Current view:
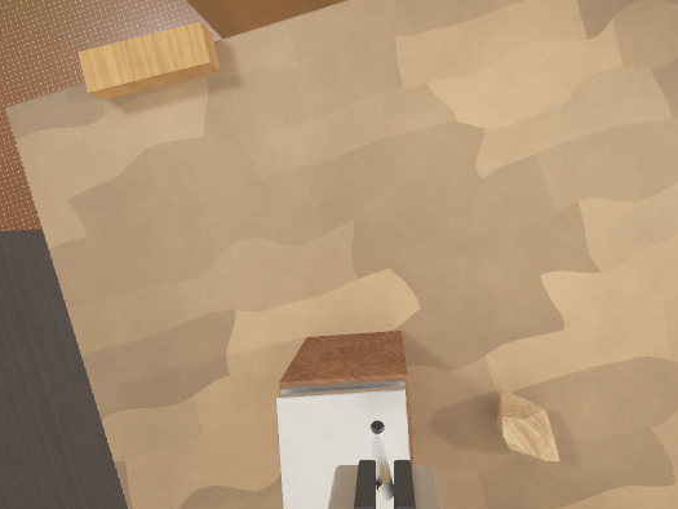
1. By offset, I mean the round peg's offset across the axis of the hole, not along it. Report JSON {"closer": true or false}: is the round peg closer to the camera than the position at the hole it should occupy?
{"closer": true}

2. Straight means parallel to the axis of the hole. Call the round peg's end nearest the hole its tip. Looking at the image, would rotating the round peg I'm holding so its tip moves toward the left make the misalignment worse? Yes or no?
Yes

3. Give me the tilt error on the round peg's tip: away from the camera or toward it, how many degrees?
Away from the camera, 3°

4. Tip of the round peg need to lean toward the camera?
Yes
